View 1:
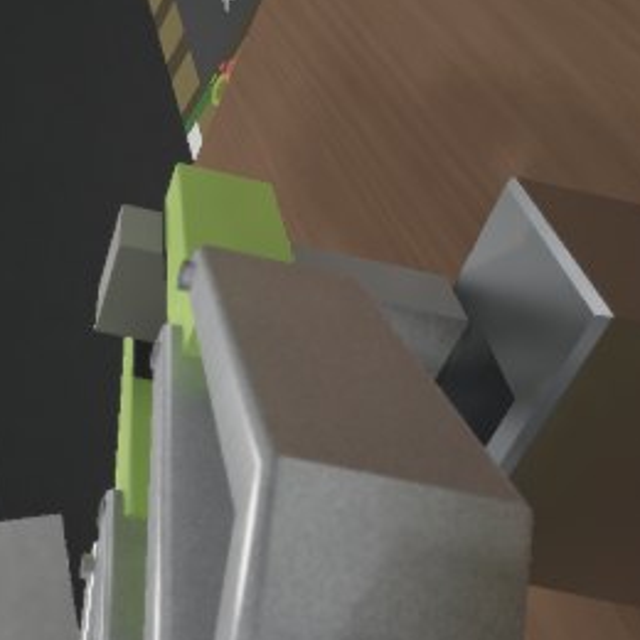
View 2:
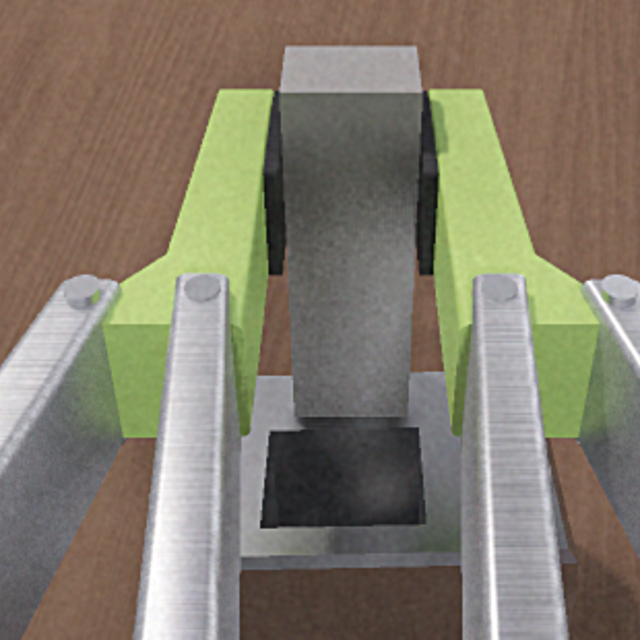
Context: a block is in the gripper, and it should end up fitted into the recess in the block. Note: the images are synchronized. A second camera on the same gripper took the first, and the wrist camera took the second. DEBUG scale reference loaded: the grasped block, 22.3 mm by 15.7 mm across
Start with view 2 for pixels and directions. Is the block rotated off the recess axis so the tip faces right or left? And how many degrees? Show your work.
Tip at (350, 387)
50 mm back along its center line: (350, 186)
If it were straight, that would be at (341, 178)
The difference has a component of 9.0 px right
At about 5.66 px/mm, that's 9.0 / 5.66 = 1.6 mm
Its tail end leans asin(1.6 / 50) = 2° that way, so its tip points left
Final answer: Left, 2 degrees

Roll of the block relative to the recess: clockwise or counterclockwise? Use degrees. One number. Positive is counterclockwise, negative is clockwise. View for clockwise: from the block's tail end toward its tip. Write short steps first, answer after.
Across its tip, its midline runs from (296, 387) to (405, 387)
Matched to the recess, that would run from (296, 387) to (405, 387)
So it's rolled about 0°
Final answer: 0

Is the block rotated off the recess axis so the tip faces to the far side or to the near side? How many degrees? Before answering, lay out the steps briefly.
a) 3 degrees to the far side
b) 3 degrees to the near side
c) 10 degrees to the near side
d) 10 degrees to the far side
If it were straight, the block would be seen about 46° from end-on
It's seen about 43° from end-on
Its tail end leans 46 - 43 = 3° to the near side, so its tip points to the far side
Final answer: a

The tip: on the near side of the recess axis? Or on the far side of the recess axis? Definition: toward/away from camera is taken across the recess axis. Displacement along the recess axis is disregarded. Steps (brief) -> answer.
View 2: tip at (350, 387), recess at (343, 475)
View 1: tip at (434, 337), recess at (463, 413)
Let g be the gap along the axis, d the offset away from view 2's camera, and s the offset to the right in view 2
s ≈ 2.3 mm
In view 2 it looks 16.8 mm out along the axis: 0.66 g + 0.75 d - 0.01 s = 16.8
In view 1 it looks 7.9 mm out along the axis: 0.9 g + 0.35 d - 0.26 s = 7.9
Solving: g = 1.1 mm, d = 21.5 mm
Final answer: Far side
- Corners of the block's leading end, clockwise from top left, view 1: (446, 276), (469, 321), (423, 399), (404, 352)
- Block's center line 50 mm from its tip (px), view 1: (215, 290)
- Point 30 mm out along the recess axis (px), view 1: (315, 381)
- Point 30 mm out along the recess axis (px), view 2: (337, 351)
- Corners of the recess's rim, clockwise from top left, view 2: (269, 430), (418, 427), (426, 524), (259, 528)
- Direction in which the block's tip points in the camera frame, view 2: [0.00, 0.84, 0.54]
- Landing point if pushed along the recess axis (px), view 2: (351, 390)
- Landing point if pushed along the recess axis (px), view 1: (438, 338)

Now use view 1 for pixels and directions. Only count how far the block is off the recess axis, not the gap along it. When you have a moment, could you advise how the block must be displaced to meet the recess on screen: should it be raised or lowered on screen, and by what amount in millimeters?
Lowered, 14.0 mm

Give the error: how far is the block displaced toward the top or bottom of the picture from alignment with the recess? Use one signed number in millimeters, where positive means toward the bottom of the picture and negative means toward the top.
-14.0 mm
